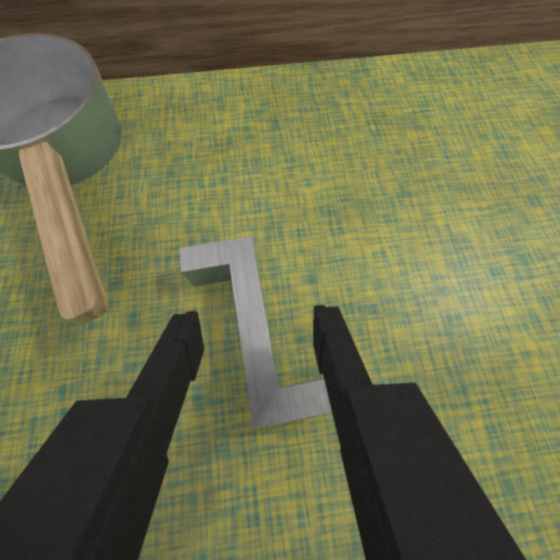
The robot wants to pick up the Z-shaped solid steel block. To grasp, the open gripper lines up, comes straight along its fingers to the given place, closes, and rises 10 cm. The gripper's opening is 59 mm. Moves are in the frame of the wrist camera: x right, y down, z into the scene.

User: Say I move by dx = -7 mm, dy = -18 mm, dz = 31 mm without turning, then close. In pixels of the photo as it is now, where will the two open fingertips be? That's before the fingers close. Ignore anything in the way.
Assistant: (204, 293) and (296, 289)

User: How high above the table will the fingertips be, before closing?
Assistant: 48 mm

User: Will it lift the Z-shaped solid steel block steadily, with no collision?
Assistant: No

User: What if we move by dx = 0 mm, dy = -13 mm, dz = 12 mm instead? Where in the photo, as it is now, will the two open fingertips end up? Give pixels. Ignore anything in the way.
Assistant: (207, 303) and (310, 298)

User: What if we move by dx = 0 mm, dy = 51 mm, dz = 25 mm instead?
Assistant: (212, 406) and (308, 401)
